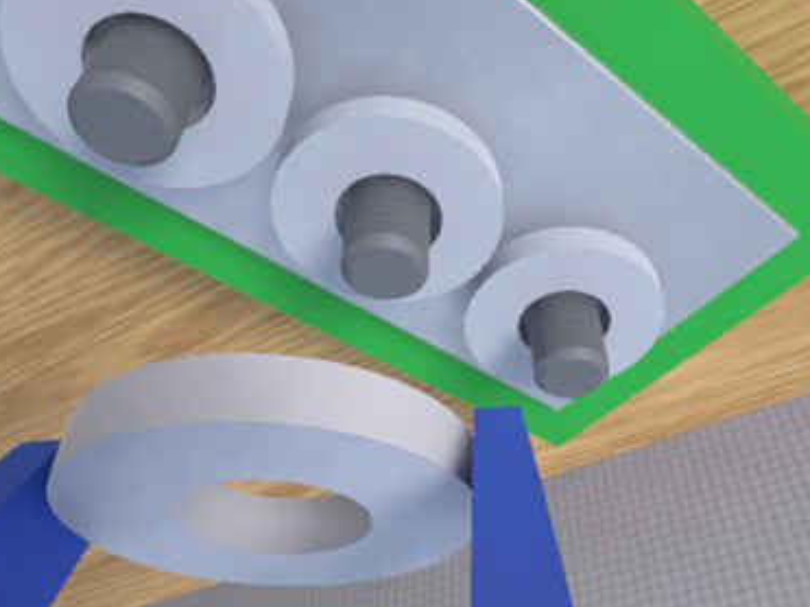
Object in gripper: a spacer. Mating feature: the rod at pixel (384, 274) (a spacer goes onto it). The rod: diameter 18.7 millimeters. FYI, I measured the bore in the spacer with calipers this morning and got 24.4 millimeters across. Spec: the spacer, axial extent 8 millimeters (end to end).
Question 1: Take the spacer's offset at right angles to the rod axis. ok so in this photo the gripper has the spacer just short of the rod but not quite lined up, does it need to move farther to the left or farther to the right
farther to the right
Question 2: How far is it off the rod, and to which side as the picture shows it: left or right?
12.4 mm to the left
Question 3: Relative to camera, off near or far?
Near
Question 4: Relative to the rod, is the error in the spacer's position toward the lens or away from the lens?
Toward the lens
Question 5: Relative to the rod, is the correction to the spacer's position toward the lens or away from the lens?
Away from the lens
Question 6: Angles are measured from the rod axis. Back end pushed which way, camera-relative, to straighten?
Toward the camera.
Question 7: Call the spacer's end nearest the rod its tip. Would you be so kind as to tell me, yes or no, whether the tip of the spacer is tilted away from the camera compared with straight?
No
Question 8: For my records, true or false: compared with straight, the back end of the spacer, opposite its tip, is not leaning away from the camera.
False
